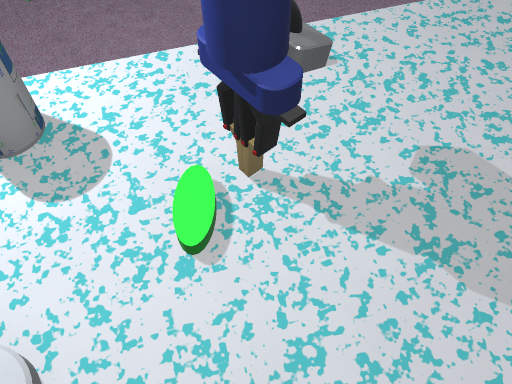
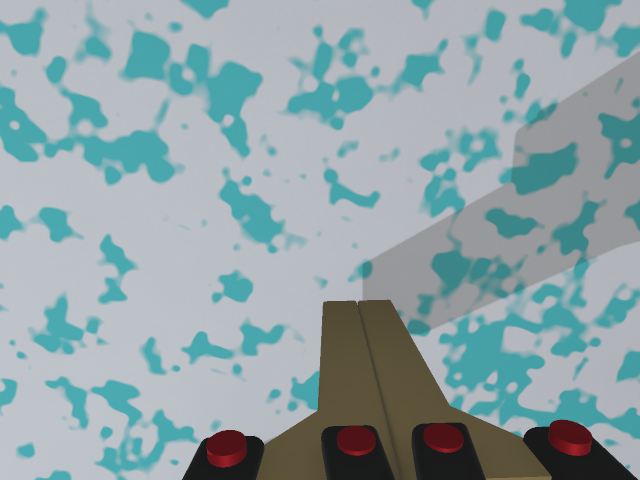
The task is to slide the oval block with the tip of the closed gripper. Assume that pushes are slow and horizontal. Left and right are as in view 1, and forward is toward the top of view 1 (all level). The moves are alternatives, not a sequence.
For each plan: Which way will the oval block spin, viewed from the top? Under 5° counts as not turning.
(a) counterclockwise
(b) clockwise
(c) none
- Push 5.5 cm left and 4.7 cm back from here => a
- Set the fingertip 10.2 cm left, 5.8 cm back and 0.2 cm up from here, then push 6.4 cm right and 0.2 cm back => a
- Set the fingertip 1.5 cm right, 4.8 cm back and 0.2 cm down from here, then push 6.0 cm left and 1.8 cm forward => a
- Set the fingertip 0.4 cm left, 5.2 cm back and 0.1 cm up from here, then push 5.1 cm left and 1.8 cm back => b
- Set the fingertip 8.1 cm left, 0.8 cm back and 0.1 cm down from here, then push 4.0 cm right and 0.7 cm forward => b
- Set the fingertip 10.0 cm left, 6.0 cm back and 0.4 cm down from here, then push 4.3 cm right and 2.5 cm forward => b
